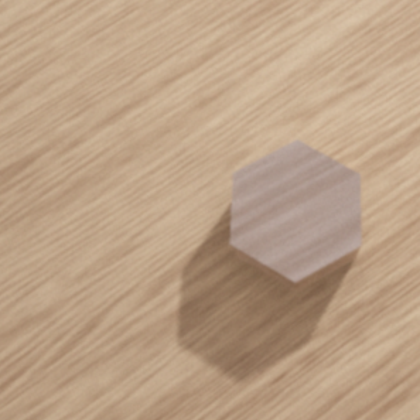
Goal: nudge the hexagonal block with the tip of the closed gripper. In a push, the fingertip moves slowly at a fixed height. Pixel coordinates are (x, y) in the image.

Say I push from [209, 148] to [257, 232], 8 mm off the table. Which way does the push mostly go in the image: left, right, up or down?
down

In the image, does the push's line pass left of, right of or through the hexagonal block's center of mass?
Left of it

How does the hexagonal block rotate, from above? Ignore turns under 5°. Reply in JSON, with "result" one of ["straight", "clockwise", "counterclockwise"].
{"result": "counterclockwise"}
